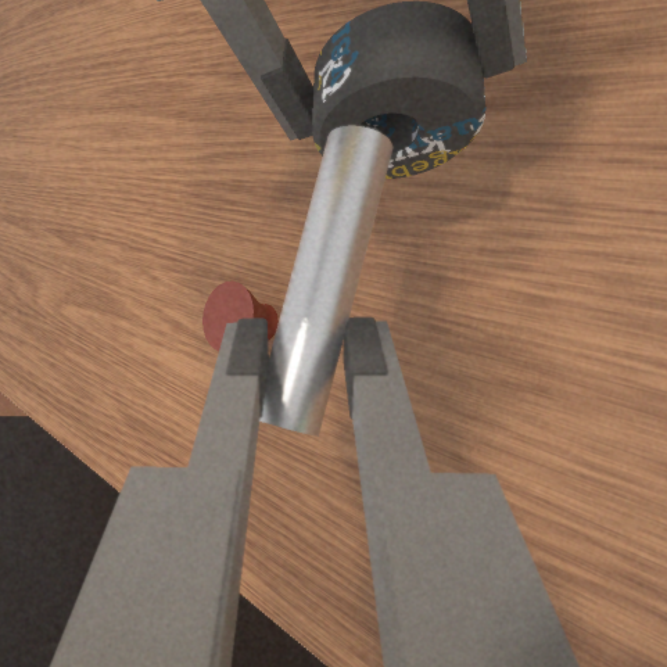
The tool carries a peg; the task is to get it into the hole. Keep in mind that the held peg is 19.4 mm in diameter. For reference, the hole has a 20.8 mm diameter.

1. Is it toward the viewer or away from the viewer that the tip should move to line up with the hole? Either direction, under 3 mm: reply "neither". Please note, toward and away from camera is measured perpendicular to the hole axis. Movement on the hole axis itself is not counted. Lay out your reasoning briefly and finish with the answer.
Tip at [359, 143], hole at [386, 138]
Gap along the axis ≈ 14.4 mm
Pushed straight in, it lands at [359, 102]
Its miss has a component of 37.9 px toward the viewer
Scale that way ≈ 2.15 px/mm
Offset = 37.9 / 2.15 = 17.6 mm
=> away

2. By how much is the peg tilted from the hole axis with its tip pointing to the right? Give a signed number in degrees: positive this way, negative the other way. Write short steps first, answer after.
Tip at [359, 143]
50 mm back along its center line: [317, 305]
If it were straight, that would be at [359, 301]
The difference has a component of 43.8 px to the left
At about 3.6 px/mm, that's 43.8 / 3.6 = 12.2 mm
Its back end leans asin(12.2 / 50) = 14° that way, so its tip points to the right
=> 14

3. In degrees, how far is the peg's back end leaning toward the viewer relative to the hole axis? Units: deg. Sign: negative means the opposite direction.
-8
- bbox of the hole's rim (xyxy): [353, 116, 418, 157]
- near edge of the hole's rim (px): [386, 116]
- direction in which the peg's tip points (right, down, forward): [0.26, -0.96, 0.06]
